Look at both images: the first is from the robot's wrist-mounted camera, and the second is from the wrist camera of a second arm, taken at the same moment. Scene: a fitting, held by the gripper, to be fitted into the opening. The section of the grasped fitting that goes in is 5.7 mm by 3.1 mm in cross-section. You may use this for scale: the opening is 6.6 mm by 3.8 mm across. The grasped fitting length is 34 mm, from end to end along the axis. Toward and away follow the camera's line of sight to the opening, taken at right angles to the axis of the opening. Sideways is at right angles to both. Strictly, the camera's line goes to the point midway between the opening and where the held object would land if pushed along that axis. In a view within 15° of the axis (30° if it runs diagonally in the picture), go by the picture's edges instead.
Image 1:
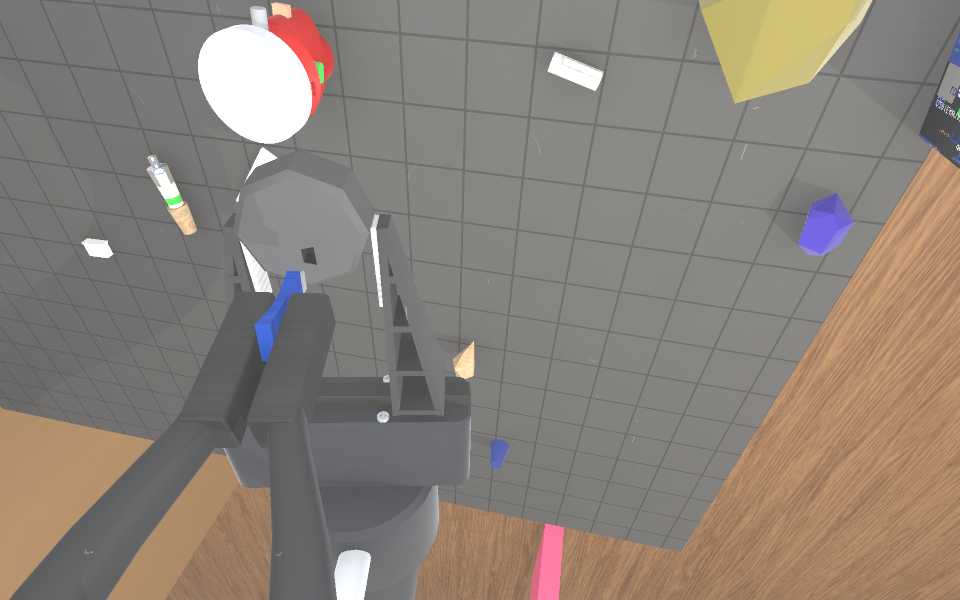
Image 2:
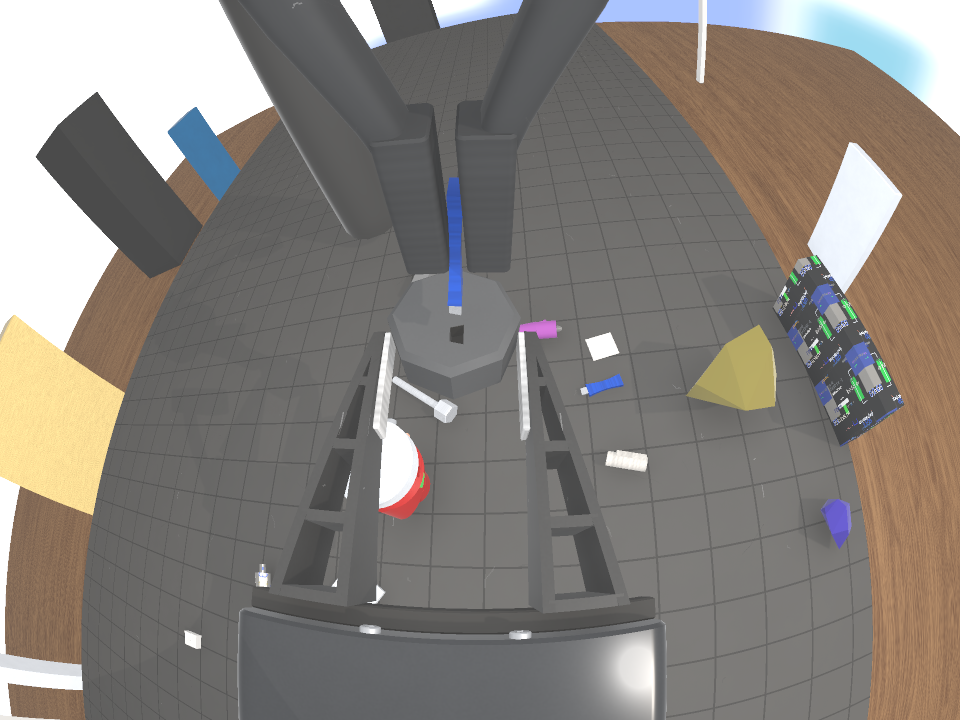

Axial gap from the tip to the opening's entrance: 12 mm
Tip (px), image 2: (455, 308)
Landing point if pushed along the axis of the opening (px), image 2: (457, 334)
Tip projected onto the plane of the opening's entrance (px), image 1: (309, 256)
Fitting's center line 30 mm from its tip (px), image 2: (456, 203)
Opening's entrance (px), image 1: (308, 256)
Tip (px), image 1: (300, 279)
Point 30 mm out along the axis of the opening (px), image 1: (282, 319)
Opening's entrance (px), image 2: (456, 334)
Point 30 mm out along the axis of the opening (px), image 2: (450, 259)
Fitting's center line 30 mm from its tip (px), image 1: (271, 333)
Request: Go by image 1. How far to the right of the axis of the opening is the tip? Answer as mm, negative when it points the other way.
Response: 0
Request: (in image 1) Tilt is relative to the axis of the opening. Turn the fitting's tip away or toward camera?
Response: toward
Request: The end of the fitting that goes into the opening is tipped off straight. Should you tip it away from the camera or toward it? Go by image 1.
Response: toward
